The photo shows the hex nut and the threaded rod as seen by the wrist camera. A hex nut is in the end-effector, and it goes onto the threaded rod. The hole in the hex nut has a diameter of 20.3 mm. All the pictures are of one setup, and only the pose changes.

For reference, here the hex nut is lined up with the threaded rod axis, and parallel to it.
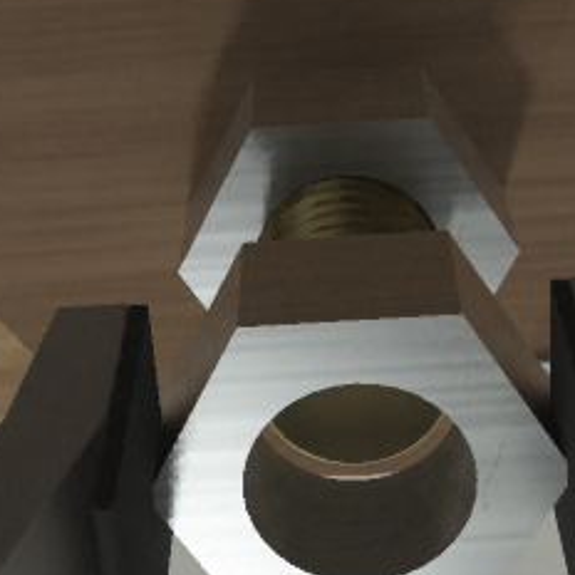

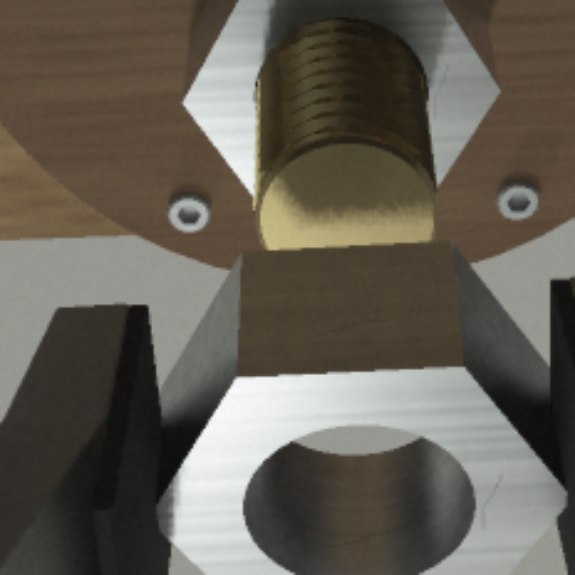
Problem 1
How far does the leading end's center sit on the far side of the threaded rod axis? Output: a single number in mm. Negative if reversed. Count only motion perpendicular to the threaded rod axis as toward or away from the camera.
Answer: 2
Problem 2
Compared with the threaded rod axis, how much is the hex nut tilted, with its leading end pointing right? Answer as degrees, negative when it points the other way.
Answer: 1
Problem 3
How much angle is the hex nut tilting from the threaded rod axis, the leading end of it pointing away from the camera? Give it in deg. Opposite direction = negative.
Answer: -5

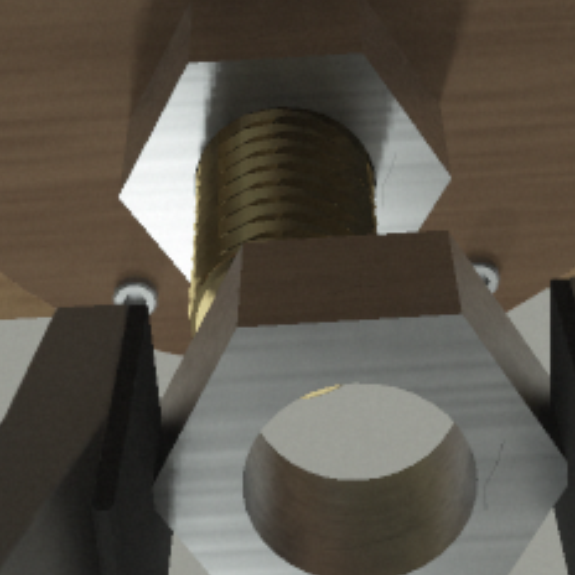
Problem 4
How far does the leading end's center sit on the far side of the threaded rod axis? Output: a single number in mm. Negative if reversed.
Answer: 0
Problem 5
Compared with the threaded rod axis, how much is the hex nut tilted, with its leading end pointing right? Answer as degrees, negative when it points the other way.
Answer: 1
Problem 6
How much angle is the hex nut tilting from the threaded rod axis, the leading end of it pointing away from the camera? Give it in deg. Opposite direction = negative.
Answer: 8

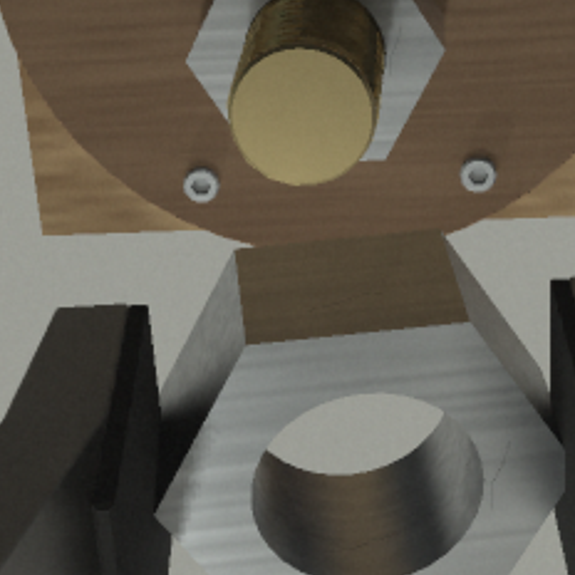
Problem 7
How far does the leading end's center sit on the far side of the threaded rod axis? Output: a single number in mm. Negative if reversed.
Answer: 1
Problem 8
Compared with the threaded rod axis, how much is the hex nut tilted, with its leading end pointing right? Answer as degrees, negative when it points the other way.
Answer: -10
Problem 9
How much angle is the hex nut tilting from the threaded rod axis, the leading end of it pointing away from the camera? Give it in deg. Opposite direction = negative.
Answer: -4

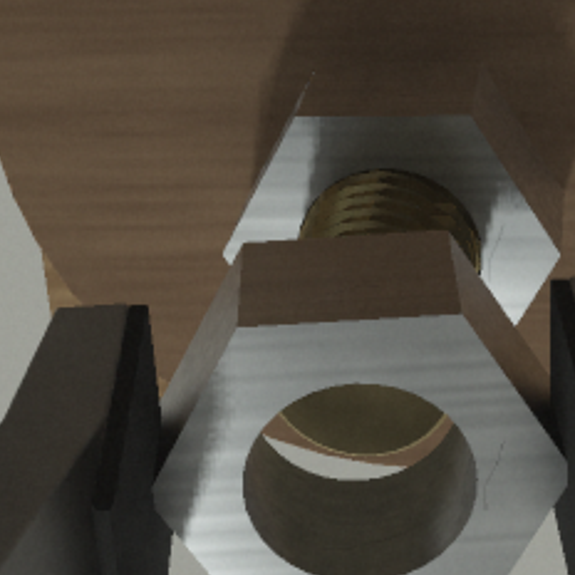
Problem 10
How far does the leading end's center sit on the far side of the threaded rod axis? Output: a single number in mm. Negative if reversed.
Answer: 0
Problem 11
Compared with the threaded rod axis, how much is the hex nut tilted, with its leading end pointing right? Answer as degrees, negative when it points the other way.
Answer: -8
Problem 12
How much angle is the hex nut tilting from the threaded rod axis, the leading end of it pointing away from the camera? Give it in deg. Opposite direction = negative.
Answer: 2

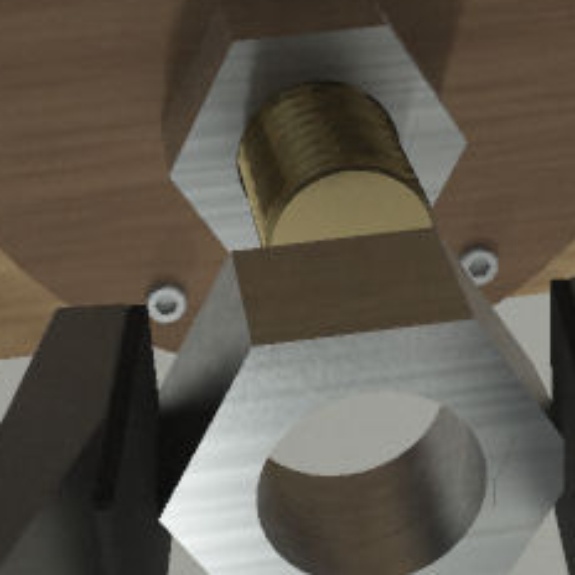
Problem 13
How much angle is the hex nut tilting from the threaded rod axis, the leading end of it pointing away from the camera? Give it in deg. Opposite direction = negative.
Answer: -4
